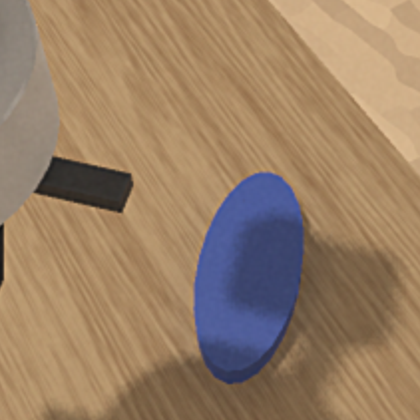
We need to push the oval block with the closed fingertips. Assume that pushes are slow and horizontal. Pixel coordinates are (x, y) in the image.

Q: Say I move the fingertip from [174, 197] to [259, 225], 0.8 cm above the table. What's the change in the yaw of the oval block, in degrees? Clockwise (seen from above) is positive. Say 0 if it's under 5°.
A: 25
